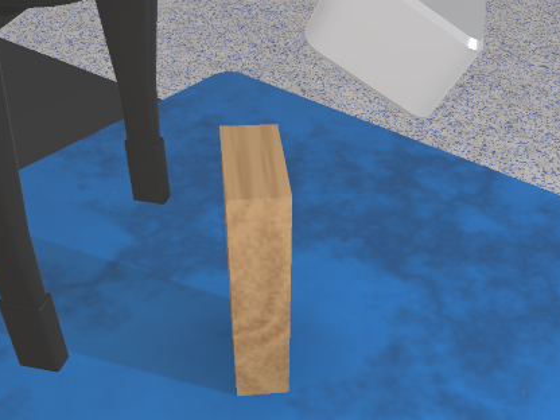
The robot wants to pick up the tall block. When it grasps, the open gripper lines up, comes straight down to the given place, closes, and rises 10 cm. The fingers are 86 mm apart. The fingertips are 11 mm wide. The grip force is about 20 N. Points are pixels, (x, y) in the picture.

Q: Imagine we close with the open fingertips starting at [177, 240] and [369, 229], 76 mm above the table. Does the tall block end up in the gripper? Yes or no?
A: Yes
